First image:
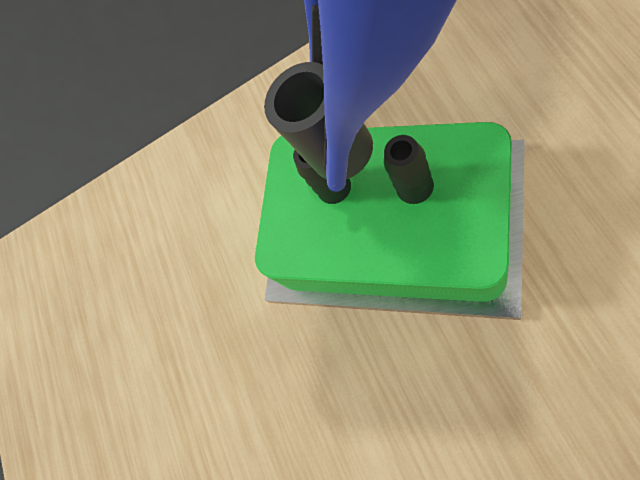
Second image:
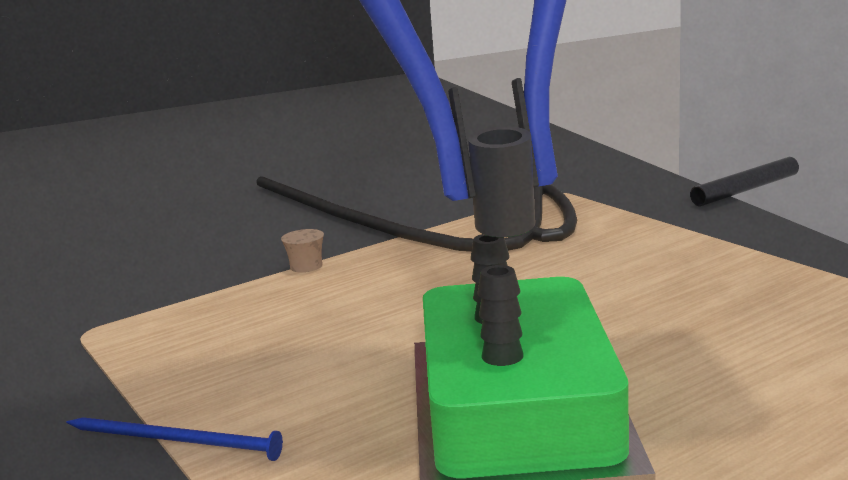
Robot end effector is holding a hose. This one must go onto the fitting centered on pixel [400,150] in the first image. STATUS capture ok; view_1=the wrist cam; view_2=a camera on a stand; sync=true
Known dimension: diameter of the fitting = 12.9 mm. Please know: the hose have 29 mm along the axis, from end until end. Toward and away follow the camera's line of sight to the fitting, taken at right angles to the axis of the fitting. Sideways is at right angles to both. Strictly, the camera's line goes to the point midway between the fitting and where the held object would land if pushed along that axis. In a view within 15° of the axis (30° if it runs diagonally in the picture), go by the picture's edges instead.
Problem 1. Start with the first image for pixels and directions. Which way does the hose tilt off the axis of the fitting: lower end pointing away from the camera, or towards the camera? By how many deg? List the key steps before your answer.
If it were straight, the hose would be seen about 31° from end-on
It's seen about 34° from end-on
Its top leans 34 - 31 = 3° away from the camera, so its lower end points towards the camera
Answer: 3° towards

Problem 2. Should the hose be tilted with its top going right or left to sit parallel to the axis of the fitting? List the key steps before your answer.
Lower end at (342, 151)
20 mm back along its center line: (313, 115)
If it were straight, that would be at (320, 115)
The difference has a component of 5.8 px left
At about 4.05 px/mm, that's 5.8 / 4.05 = 1.4 mm
Its top leans asin(1.4 / 20) = 4° that way, so its lower end points right
Answer: Right

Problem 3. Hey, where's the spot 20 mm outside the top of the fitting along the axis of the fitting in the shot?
(387, 116)

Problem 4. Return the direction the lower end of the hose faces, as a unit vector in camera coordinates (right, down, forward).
[0.39, 0.29, 0.87]

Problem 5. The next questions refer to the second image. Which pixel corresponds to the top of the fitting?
(488, 238)

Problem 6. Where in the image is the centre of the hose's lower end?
(505, 224)

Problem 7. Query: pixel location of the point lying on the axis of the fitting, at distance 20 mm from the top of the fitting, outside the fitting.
(485, 179)

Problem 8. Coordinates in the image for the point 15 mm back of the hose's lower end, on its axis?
(502, 179)

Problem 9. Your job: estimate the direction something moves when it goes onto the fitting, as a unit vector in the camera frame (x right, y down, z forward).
[0.08, 0.94, 0.33]

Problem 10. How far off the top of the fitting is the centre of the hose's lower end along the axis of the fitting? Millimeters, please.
9.4 mm

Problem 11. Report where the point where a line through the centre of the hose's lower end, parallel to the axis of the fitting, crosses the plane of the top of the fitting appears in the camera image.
(506, 253)

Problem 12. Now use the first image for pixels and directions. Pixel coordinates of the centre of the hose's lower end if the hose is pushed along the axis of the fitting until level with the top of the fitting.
(350, 164)
